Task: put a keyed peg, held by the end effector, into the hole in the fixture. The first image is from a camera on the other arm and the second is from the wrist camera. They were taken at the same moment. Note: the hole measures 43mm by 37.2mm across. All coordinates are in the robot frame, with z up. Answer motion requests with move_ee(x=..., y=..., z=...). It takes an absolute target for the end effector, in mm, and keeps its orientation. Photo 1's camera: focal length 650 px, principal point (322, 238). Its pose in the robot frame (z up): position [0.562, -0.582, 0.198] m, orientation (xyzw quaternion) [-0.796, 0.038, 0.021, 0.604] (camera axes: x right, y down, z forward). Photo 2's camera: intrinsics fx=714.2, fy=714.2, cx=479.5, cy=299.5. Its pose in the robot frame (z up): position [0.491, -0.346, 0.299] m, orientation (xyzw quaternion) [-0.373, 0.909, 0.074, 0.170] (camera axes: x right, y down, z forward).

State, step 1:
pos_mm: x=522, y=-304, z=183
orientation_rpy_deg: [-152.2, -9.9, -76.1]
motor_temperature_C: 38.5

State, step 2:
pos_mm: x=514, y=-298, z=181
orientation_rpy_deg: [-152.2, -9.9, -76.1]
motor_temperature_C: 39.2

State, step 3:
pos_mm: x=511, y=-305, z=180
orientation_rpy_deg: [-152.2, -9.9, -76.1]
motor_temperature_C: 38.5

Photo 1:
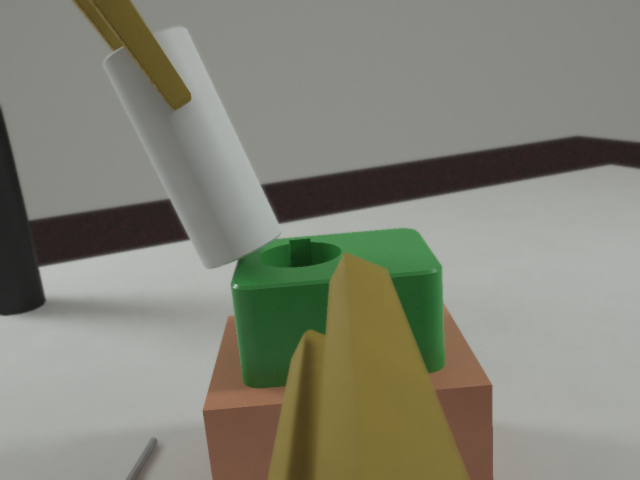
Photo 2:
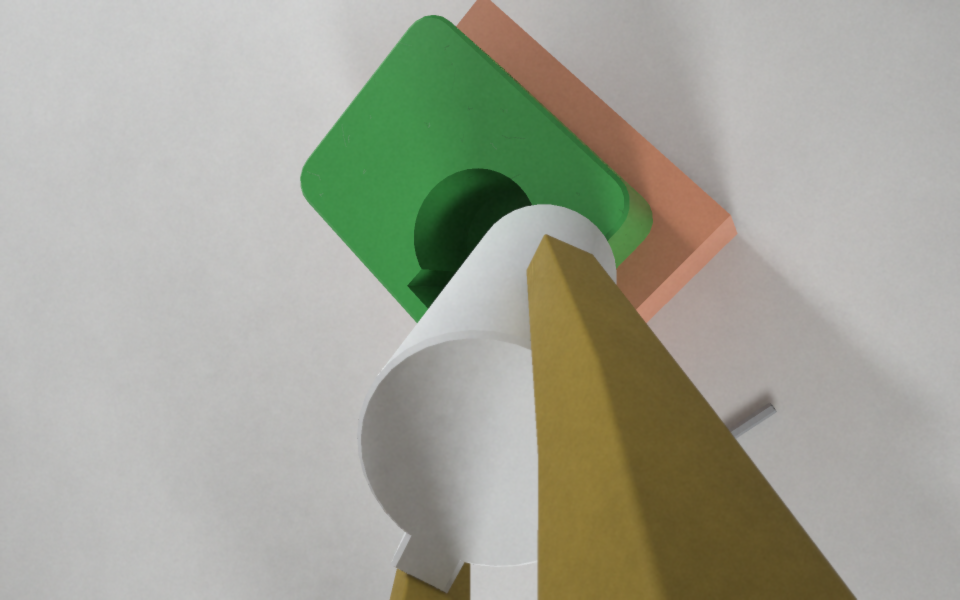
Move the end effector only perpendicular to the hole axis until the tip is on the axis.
move_ee(x=535, y=-297, z=180)
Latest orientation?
[-152.2, -9.9, -76.1]
